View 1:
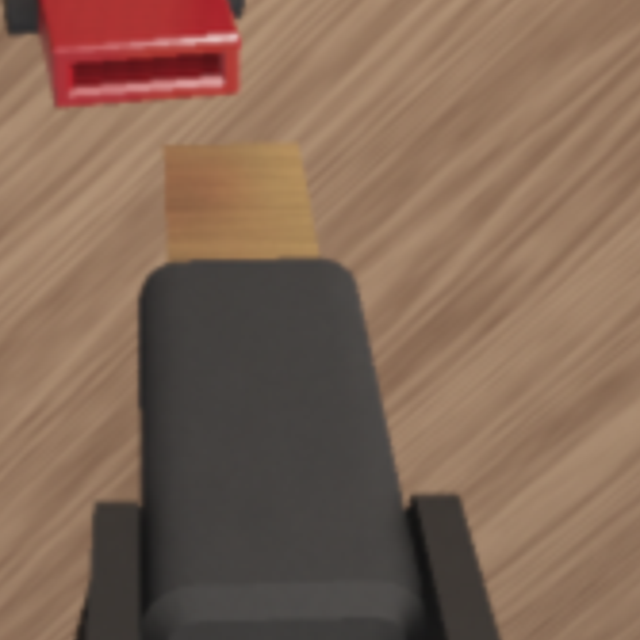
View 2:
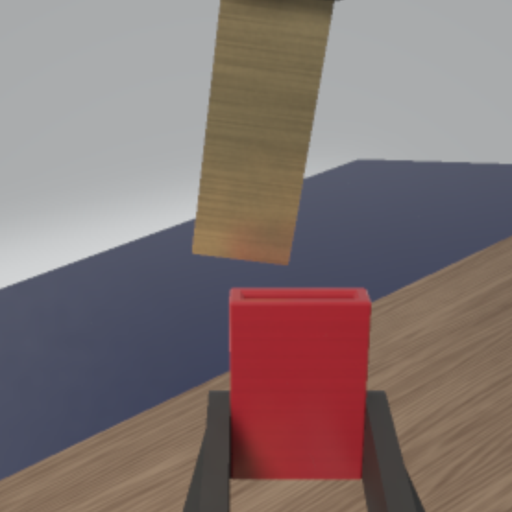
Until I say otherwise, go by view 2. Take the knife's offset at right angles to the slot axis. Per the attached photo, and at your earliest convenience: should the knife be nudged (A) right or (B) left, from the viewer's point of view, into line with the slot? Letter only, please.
A
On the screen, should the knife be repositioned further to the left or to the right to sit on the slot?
It should be repositioned further to the right.
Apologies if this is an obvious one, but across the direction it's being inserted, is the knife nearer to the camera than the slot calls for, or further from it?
further
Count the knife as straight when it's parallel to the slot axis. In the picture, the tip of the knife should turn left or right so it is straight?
right
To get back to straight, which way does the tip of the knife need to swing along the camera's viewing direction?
Toward the camera
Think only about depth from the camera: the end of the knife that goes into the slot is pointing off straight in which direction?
Away from the camera
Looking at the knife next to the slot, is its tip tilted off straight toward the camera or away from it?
Its tip is tilted off away from the camera.
